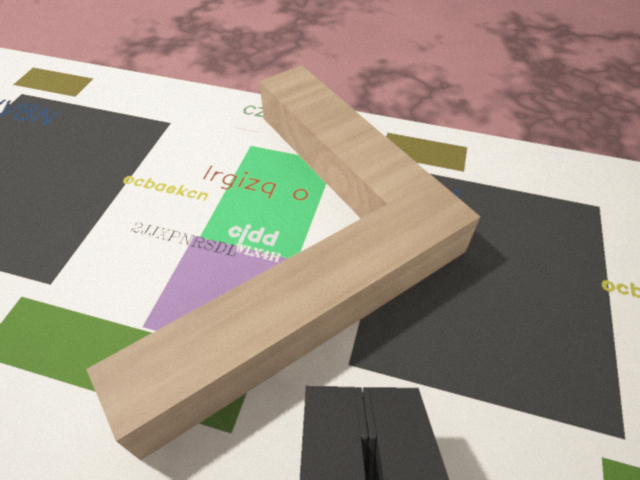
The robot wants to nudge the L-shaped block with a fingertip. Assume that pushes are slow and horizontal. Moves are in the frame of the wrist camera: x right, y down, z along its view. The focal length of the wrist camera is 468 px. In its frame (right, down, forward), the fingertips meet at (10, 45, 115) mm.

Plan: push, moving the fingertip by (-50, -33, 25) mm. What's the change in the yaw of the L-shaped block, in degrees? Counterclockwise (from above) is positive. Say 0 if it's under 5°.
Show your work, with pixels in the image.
The push goes from (360, 425) to (185, 281).
In the image, it goes mostly left.
The center of mass is at (321, 226). Projected to the push's height, it's at (321, 221).
The push's line passes below the center of mass.
Pushing left, below the center of mass, turns it clockwise.
Answer: -31

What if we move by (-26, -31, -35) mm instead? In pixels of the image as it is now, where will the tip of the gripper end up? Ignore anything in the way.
(225, 323)

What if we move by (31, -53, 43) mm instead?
(440, 217)

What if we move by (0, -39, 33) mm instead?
(351, 259)
